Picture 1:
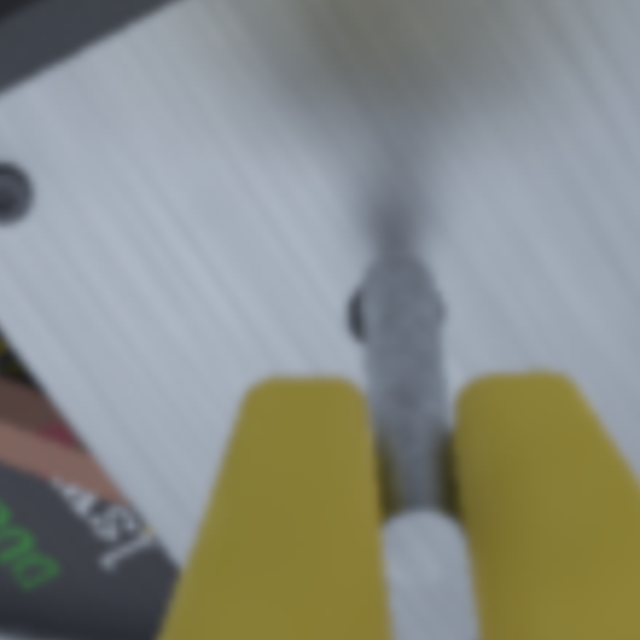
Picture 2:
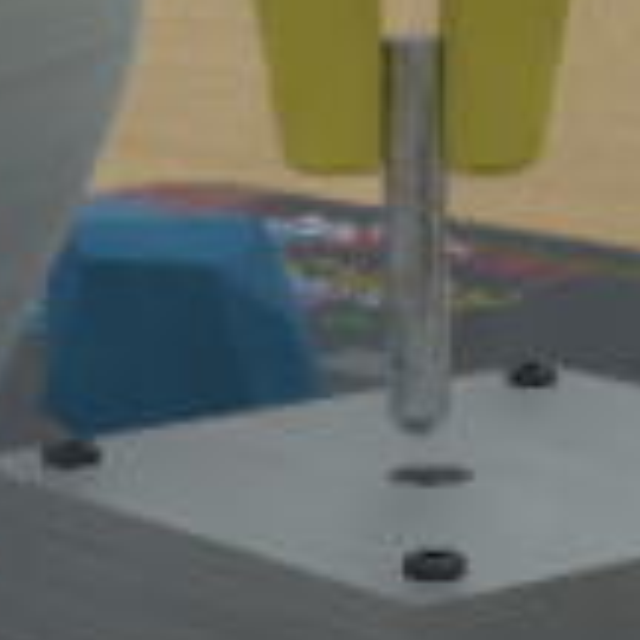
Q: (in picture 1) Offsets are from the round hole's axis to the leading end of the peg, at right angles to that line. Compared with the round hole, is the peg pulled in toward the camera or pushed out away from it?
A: Pulled in
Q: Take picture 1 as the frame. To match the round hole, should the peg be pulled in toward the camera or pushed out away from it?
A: Pushed out
